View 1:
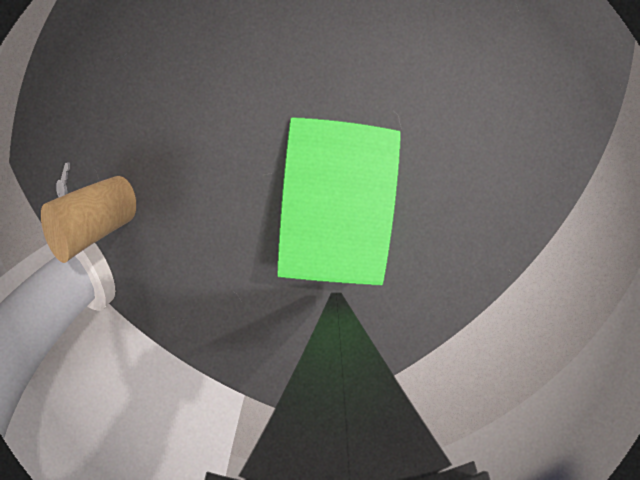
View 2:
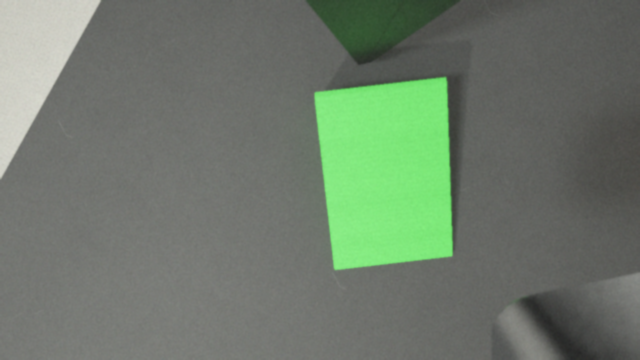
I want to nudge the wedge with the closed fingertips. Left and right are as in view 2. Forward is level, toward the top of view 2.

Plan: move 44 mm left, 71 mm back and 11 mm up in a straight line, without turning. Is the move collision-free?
No
